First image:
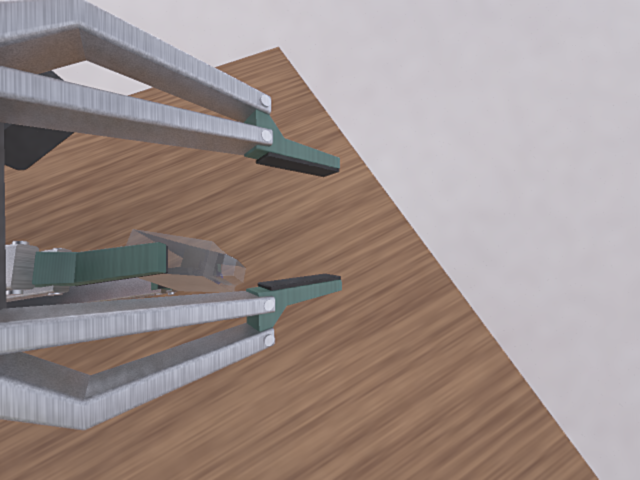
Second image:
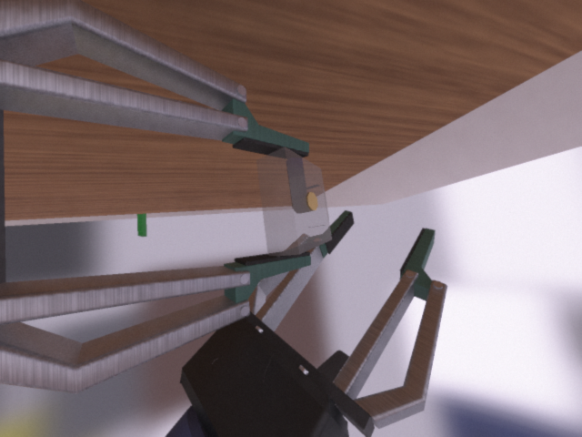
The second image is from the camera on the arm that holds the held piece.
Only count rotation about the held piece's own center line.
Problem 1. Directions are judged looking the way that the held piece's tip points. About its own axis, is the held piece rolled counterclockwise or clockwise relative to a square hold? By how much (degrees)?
counterclockwise, 9 deg

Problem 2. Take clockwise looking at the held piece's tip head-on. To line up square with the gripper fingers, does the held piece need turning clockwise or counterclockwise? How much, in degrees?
counterclockwise, 9 deg
